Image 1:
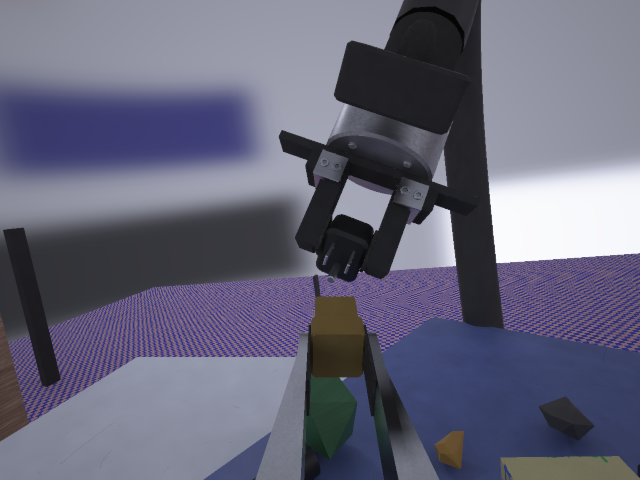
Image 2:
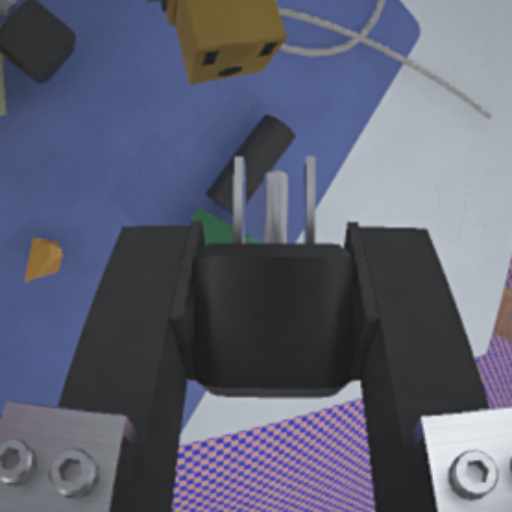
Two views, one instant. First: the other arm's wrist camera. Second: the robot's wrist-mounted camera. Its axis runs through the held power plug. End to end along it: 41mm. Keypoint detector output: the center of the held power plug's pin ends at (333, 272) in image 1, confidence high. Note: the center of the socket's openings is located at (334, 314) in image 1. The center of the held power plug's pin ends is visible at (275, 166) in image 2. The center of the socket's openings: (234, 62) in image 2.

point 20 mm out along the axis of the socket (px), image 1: (333, 292)
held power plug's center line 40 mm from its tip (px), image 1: (348, 239)
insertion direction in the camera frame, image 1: [0.00, 0.39, -0.92]
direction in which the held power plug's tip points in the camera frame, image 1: [-0.29, 0.45, -0.84]
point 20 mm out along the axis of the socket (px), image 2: (256, 145)
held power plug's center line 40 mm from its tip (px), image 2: (274, 370)
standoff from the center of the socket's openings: 26.1 mm
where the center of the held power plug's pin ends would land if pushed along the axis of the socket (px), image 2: (243, 45)
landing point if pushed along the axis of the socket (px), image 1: (335, 298)
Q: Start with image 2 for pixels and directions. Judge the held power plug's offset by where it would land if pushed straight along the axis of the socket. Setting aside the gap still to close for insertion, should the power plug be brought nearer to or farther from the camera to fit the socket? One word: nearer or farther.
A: farther
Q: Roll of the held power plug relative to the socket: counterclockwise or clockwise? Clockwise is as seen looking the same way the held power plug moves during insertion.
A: counterclockwise
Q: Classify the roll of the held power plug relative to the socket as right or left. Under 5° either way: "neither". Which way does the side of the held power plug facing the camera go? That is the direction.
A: left
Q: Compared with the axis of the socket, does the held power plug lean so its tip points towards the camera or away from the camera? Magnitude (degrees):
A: away, 10°
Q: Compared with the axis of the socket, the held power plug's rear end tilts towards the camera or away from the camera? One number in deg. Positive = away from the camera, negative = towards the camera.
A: -10
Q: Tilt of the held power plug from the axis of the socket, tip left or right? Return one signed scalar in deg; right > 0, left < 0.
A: 15
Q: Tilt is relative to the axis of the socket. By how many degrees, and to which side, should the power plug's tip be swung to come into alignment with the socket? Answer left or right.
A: 15 degrees, left
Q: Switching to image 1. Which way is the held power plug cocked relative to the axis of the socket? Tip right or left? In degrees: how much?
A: left, 17°
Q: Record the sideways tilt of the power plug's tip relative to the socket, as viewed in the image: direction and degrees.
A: Left, 17°
